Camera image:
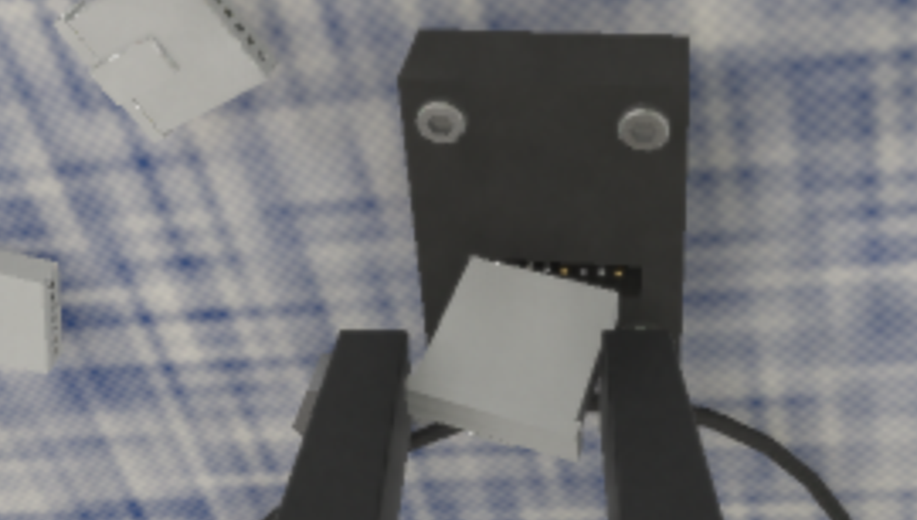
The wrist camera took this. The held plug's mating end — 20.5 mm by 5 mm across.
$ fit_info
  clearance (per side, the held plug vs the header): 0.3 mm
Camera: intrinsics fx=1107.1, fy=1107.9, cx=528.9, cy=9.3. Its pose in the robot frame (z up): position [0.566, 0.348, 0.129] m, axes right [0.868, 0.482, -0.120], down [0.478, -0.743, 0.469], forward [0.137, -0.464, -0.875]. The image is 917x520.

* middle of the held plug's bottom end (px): [545, 284]
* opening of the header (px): [563, 278]
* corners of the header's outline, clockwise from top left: [486, 258], [641, 266], [640, 297], [489, 289]
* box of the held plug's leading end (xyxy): [472, 254, 619, 314]
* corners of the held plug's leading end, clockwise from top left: [472, 254], [619, 290], [619, 314], [475, 278]
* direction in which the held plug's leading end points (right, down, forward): [0.32, -0.60, 0.73]
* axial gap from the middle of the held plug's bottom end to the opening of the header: 3 mm
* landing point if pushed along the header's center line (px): [547, 268]
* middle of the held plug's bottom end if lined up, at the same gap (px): [561, 294]

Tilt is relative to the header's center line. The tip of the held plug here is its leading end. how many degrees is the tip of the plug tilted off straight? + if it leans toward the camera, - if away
+11.9°

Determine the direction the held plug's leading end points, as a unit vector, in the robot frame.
[0.09, 0.26, -0.96]

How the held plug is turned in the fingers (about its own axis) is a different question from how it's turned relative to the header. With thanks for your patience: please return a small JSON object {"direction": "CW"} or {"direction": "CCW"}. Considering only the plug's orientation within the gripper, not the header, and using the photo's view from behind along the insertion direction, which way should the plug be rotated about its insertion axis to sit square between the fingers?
{"direction": "CW"}

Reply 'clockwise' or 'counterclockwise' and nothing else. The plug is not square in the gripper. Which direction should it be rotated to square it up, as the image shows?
clockwise

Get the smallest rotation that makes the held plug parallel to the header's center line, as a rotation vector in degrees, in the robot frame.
[-15, 5, 0]

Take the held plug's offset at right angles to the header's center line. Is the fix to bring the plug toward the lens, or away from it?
Away from the lens, 1 mm.

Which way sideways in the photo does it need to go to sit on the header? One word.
right

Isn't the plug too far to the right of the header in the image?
No

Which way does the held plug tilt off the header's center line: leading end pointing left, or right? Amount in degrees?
10.9 degrees right
